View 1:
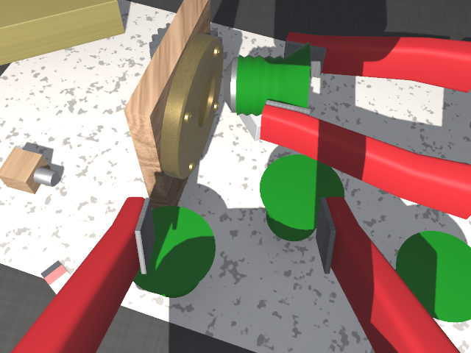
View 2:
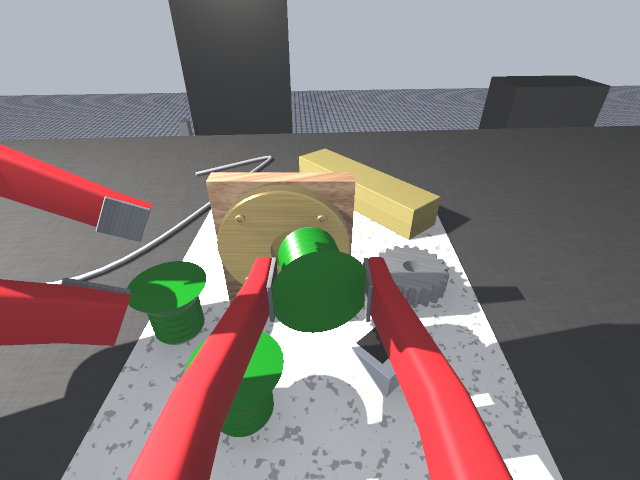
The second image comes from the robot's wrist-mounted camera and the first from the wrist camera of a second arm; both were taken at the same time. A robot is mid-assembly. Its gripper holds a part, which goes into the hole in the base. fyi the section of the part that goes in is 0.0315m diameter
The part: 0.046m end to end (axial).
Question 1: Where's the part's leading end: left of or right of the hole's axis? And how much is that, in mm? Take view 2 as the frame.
Right, 5.6 mm
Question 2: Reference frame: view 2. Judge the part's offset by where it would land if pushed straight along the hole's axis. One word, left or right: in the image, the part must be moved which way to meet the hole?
left
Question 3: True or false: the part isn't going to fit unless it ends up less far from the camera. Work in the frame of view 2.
False
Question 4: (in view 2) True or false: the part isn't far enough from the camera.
True
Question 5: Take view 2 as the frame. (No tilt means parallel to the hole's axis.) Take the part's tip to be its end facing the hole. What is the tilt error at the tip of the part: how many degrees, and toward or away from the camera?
6° away from the camera
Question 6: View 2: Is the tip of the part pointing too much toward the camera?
No
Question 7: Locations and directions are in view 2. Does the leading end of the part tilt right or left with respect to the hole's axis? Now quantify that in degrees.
Left, 11°
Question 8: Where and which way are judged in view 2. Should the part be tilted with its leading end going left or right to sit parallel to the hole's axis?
Right
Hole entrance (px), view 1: [206, 101]
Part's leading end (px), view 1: [225, 84]
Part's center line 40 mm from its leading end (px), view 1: [295, 87]
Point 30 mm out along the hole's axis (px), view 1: [255, 113]
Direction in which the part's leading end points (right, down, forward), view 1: [-1.00, -0.05, 0.07]
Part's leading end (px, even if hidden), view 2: [305, 246]
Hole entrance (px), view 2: [296, 251]
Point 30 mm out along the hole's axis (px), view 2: [293, 283]
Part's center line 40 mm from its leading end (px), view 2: [318, 287]
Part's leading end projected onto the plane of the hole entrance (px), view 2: [306, 238]
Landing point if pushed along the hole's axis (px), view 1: [210, 81]
